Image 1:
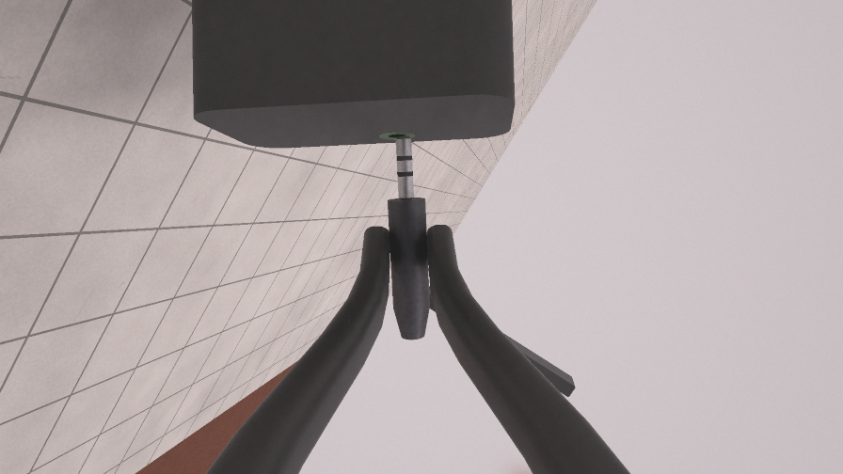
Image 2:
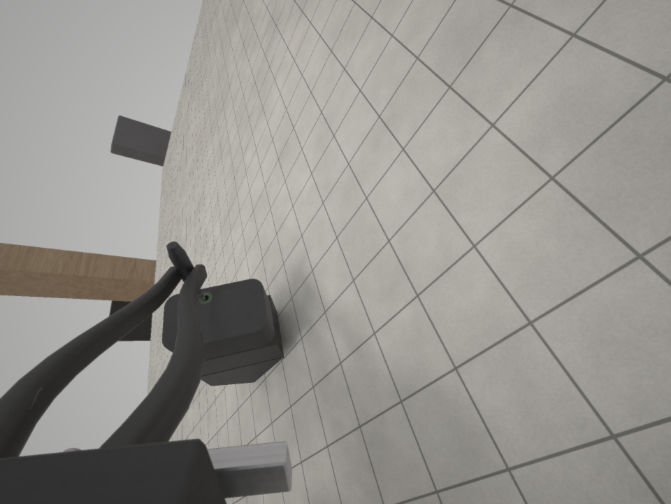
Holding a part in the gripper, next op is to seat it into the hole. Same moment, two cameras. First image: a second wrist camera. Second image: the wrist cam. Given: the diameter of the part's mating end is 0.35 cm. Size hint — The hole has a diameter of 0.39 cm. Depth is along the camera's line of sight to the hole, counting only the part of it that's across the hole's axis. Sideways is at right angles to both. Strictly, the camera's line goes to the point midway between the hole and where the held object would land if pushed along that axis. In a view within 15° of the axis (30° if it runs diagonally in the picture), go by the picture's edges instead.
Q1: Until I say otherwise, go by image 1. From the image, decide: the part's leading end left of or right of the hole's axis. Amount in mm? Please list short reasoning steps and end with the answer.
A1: Tip at (403, 136), hole at (396, 135)
Gap along the axis ≈ 0.4 mm
Pushed straight in, it lands at (403, 134)
Its miss has a component of 6.3 px right
Scale that way ≈ 4.5 px/mm
Offset = 6.3 / 4.5 = 1.4 mm
Answer: right, 1.4 mm

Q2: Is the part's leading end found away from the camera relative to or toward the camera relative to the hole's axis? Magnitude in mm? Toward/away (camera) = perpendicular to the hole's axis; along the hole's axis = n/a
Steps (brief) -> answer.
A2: Image 1: tip at (403, 136), hole at (396, 135)
Image 2: tip at (202, 299), hole at (205, 298)
Let g be the gap along the axis, d the offset away from image 1's camera, and s the offset to the right in image 1
s ≈ 1.4 mm
In image 1 it looks 0.2 mm out along the axis: 0.98 g + 0.21 d = 0.2
In image 2 it looks -1.7 mm across the axis (right is positive): 0.63 d - 0.78 s = -1.7
Solving: g = 0.4 mm, d = -1.0 mm
Answer: toward, 1.0 mm

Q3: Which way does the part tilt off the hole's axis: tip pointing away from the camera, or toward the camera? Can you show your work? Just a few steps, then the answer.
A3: If it were straight, the part would be seen about 78° from end-on
It's seen about 89° from end-on
Its tail end leans 89 - 78 = 11° away from the camera, so its tip points toward the camera
Answer: toward

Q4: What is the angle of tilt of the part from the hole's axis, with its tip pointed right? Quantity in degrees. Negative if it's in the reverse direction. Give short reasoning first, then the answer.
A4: Tip at (403, 136)
30 mm back along its center line: (409, 268)
If it were straight, that would be at (406, 272)
The difference has a component of 3.4 px right
At about 4.44 px/mm, that's 3.4 / 4.44 = 0.8 mm
Its tail end leans asin(0.8 / 30) = 2° that way, so its tip points left
Answer: -2
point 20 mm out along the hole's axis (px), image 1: (399, 225)
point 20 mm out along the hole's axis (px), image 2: (193, 282)
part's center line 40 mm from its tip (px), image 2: (176, 253)
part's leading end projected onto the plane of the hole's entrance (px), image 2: (203, 299)
